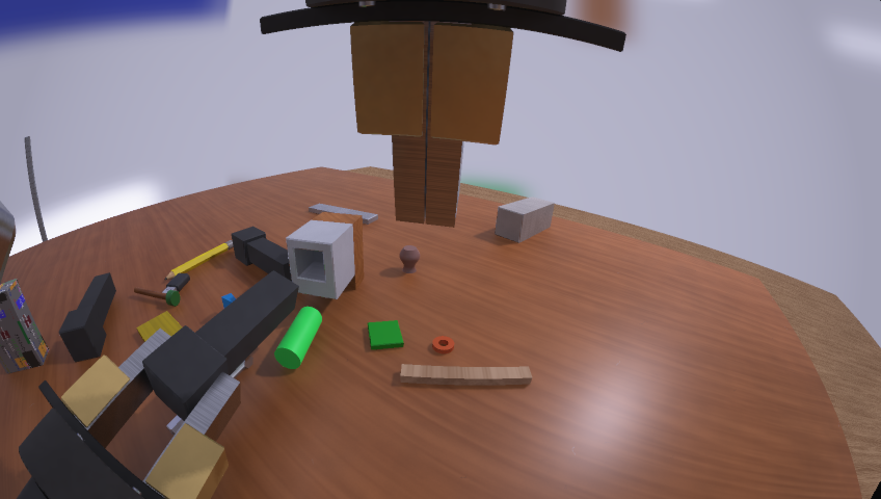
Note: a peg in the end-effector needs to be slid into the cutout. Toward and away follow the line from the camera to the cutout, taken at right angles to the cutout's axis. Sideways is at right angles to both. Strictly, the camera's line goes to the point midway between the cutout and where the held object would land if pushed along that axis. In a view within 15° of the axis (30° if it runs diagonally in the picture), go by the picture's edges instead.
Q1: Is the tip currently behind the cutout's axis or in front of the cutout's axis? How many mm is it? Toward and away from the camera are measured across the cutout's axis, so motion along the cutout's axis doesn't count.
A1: 3.6 mm behind

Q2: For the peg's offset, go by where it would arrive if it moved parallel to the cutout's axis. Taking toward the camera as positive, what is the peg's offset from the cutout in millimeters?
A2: -3.6 mm

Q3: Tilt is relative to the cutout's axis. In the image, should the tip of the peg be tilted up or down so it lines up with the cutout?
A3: up

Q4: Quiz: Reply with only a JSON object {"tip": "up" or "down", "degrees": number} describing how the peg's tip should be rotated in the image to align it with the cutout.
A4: {"tip": "up", "degrees": 3.1}

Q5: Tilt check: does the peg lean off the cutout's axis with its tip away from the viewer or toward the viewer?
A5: Toward

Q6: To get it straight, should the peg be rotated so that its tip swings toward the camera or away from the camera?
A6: Away from the camera

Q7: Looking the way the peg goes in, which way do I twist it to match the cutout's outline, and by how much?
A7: Counterclockwise, 20.4°

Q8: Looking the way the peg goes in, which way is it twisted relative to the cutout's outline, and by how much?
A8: Clockwise, 20.4°

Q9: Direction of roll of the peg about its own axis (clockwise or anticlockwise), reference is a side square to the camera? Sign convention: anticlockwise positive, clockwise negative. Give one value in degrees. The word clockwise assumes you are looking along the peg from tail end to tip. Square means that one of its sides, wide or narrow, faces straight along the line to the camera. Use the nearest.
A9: 28.1

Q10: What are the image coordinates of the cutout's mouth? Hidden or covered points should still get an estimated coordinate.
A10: (309, 265)

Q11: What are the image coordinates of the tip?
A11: (284, 290)

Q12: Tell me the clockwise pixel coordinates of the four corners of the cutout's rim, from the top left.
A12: (293, 248), (322, 252), (325, 281), (297, 277)

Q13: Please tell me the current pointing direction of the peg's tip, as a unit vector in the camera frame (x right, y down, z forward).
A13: [0.20, -0.37, 0.91]

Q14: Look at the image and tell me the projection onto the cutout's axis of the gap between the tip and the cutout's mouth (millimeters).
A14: 35.0

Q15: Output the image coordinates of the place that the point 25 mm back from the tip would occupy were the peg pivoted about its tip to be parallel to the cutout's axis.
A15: (264, 309)

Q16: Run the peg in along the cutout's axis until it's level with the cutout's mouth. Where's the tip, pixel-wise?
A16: (306, 267)
